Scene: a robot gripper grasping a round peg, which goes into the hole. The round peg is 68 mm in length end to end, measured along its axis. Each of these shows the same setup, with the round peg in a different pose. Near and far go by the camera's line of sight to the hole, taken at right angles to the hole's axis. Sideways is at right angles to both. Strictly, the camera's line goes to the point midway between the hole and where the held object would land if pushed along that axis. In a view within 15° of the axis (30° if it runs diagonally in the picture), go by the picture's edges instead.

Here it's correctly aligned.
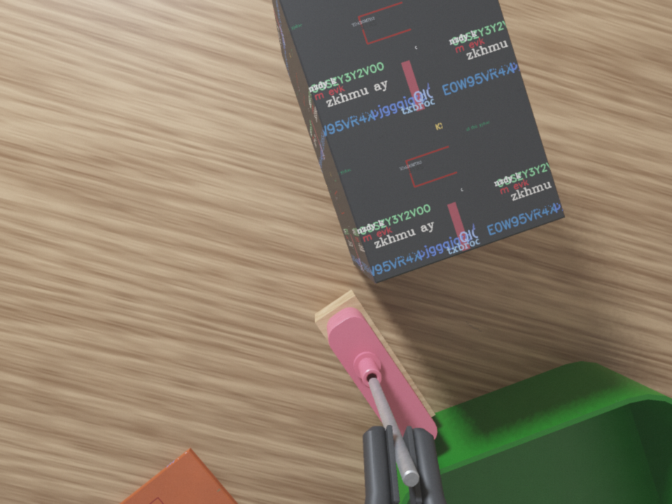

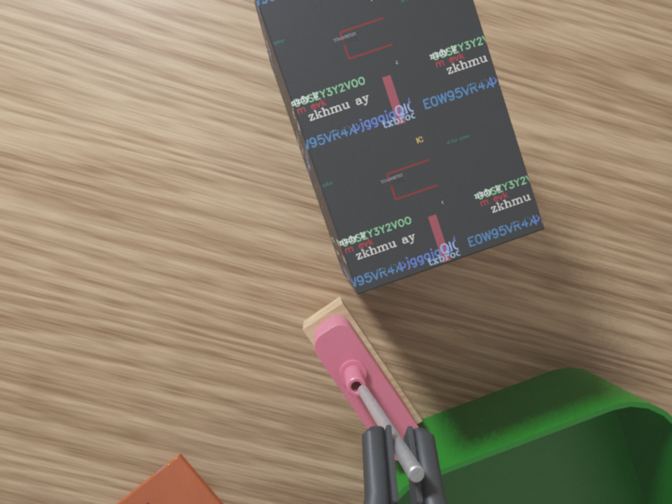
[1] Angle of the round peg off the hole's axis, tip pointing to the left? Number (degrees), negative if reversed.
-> 6
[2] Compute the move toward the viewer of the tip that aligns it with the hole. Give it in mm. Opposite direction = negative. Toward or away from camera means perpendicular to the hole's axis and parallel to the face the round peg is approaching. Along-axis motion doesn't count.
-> -1

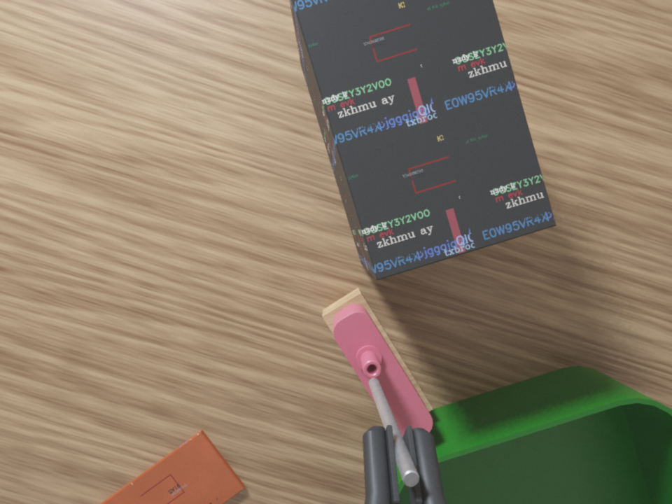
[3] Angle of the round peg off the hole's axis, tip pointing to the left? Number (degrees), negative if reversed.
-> 2
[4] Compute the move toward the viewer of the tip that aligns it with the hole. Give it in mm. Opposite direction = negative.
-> -1
